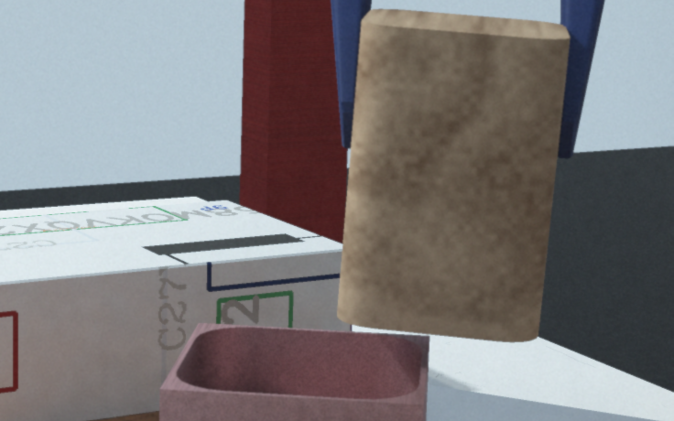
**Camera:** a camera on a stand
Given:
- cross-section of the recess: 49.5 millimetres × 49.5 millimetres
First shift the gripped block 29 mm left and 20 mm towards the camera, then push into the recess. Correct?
Not yet. Swing the gripped block's rear end 3 degrees left, pivoting on its lower end. Then make that move, and guide it straight in.
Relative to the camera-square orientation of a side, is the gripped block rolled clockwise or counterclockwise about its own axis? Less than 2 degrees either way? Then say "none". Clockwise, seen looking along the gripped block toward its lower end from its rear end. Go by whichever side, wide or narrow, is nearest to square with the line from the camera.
none
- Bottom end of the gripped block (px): (438, 310)
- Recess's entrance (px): (302, 360)
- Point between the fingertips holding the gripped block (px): (456, 135)
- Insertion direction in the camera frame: [-0.02, 0.98, 0.19]
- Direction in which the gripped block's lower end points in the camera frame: [-0.07, 0.98, 0.20]
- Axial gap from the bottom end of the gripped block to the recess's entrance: 7 mm
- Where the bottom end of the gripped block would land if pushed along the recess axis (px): (437, 341)
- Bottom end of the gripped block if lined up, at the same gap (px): (303, 327)
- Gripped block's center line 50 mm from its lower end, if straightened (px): (449, 83)
